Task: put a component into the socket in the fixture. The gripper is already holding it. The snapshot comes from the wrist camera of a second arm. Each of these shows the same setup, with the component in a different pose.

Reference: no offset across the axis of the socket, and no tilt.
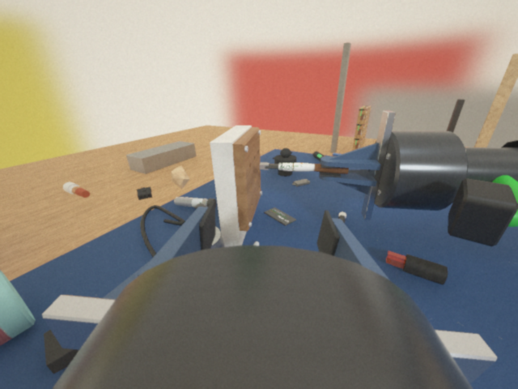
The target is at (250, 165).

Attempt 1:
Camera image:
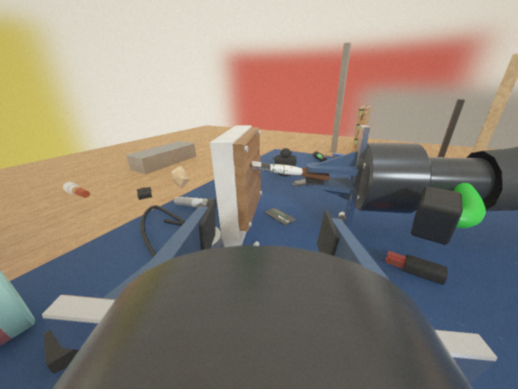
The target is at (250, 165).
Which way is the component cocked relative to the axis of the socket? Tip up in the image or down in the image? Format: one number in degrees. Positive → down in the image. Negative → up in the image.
-6

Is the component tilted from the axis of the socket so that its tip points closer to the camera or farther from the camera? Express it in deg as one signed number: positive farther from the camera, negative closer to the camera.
-19

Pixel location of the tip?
(251, 165)

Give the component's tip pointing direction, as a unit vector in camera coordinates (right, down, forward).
[-0.98, -0.11, -0.18]

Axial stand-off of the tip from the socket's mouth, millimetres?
1.4 mm

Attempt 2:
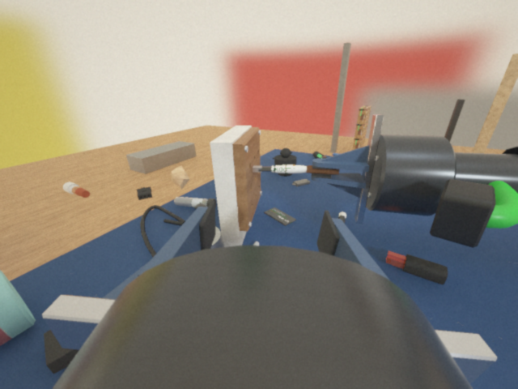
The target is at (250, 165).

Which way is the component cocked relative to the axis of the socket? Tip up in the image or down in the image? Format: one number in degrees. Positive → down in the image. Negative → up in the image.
1

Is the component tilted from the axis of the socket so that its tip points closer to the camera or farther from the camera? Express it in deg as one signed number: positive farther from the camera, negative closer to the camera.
-3

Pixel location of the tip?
(253, 168)

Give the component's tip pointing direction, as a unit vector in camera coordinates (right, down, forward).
[-0.99, -0.02, 0.11]

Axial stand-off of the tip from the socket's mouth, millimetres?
2.9 mm

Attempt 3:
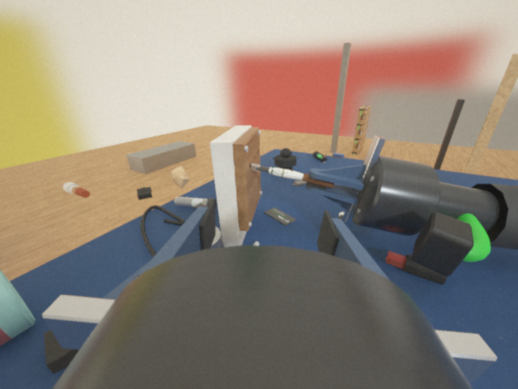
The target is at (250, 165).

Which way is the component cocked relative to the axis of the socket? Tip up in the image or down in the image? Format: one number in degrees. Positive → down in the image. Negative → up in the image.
-10

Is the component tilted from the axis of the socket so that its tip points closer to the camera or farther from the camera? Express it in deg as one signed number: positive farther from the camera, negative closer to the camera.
-3

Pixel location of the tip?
(251, 166)

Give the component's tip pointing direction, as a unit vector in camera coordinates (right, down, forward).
[-0.97, -0.21, 0.09]

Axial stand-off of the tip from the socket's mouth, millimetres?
0.6 mm

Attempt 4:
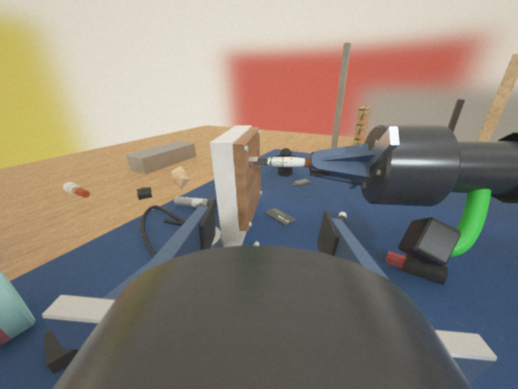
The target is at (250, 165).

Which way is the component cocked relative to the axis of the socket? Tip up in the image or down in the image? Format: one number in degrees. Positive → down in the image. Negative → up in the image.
0

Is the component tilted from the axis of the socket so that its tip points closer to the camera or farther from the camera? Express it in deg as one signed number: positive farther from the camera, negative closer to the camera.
0

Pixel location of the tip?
(248, 160)

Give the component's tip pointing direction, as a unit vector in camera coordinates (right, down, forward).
[-0.99, -0.05, 0.15]

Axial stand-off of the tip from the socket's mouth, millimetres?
0.1 mm

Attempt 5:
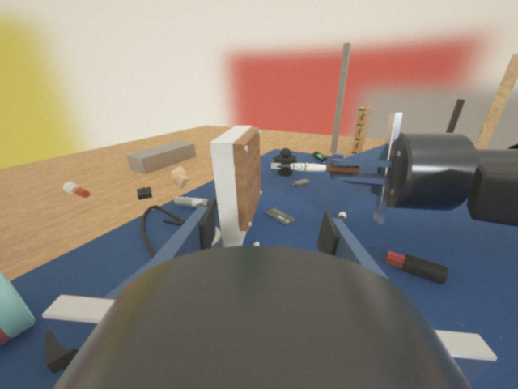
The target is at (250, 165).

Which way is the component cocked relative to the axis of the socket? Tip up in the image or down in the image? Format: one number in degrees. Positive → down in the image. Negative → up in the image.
-1

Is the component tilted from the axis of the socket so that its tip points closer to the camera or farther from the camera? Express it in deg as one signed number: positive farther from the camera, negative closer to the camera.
-4

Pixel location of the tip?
(271, 165)

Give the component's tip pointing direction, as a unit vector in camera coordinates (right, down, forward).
[-1.00, -0.06, 0.08]

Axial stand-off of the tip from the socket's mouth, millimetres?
21.7 mm

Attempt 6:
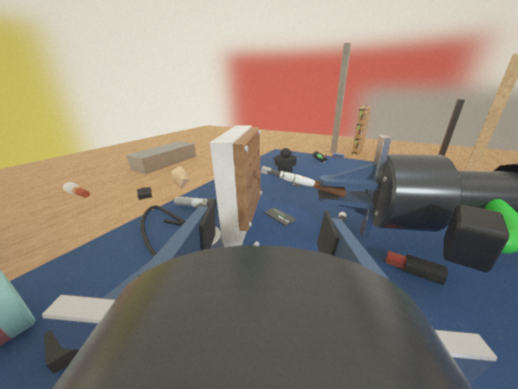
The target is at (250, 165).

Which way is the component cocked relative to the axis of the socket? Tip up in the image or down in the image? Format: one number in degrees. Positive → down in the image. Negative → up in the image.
-14

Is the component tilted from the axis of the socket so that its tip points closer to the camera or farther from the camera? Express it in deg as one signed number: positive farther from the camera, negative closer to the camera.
-5

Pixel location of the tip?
(261, 169)

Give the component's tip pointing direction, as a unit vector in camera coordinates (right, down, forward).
[-0.96, -0.27, 0.04]

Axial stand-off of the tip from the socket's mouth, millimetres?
12.6 mm
